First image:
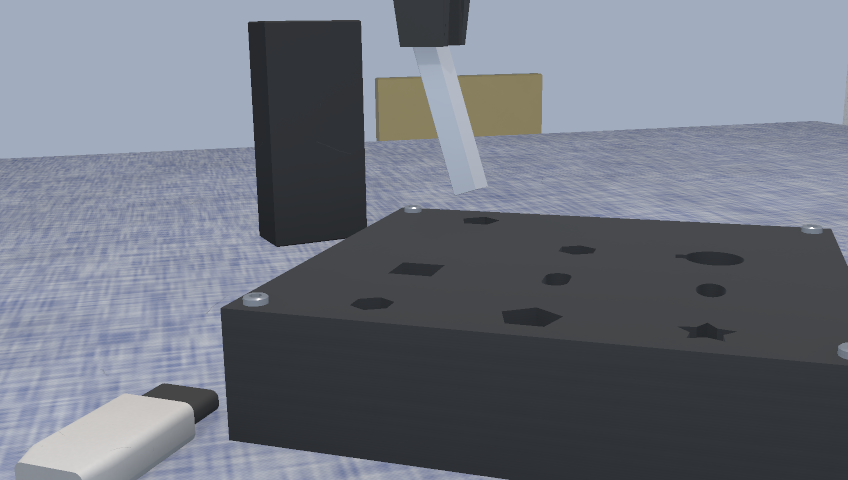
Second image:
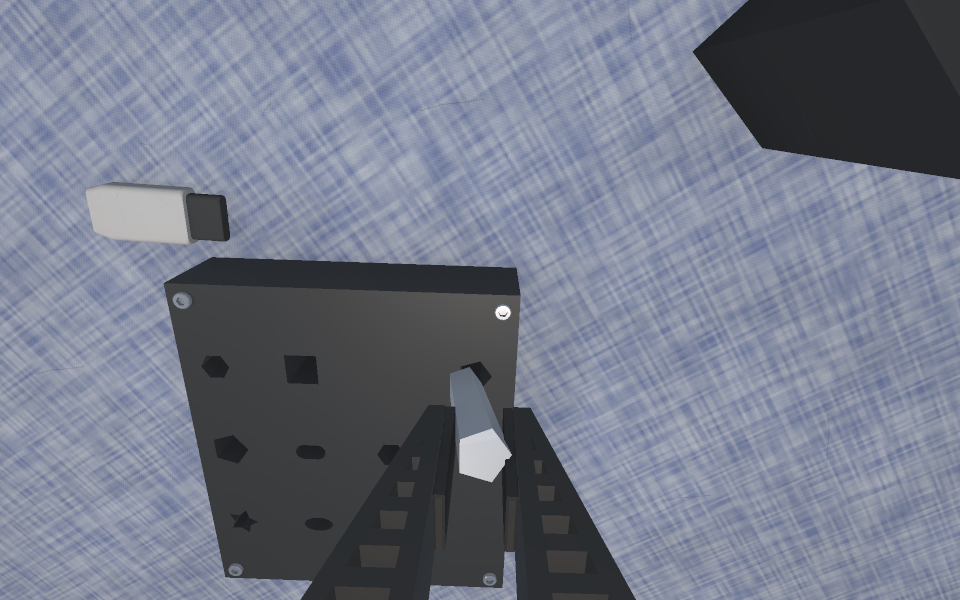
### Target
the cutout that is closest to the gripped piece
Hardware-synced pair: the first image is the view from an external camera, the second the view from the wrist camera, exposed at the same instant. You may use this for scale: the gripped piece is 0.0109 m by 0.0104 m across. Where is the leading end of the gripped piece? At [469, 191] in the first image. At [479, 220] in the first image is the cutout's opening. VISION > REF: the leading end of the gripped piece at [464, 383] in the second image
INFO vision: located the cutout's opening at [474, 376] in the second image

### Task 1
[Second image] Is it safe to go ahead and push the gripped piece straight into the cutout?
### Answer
No. Swing the gripped piece's rear end 5° left and 18° away from the camera, pivoting on its tip. Shift the gripped piece 3.2 mm right and 2.2 mm away from the camera. Then push it straight in.

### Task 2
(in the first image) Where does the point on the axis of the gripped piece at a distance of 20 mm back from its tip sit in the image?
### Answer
[451, 126]

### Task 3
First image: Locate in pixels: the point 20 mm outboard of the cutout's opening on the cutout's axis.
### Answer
[479, 155]

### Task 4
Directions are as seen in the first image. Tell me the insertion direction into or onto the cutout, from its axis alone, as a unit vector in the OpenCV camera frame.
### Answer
[0.01, 0.97, 0.23]

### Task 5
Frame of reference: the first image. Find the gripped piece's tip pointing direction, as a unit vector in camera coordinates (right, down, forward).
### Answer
[0.27, 0.96, 0.03]

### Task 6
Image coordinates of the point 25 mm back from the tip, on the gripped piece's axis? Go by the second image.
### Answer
[469, 403]

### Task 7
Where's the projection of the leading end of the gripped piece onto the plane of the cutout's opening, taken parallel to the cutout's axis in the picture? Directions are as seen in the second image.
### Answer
[465, 369]

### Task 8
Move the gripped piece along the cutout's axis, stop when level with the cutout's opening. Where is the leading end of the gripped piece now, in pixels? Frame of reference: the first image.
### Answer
[469, 222]

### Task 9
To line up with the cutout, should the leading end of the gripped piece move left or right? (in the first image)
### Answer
right

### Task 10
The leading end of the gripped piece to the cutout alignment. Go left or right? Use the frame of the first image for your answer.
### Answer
right

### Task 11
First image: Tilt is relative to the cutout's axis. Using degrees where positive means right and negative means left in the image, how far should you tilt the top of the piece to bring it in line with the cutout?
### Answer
16°
